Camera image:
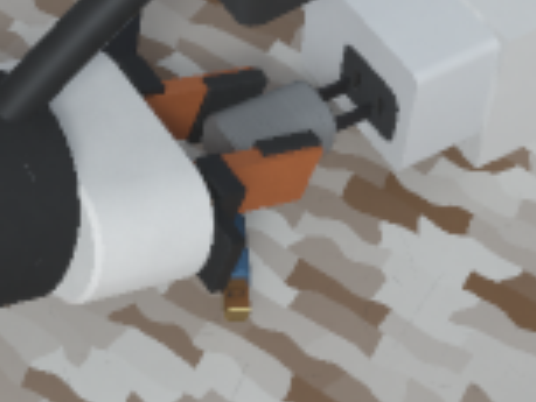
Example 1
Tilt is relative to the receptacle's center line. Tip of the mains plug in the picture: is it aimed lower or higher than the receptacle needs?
lower

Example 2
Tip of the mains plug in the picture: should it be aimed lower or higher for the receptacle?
higher
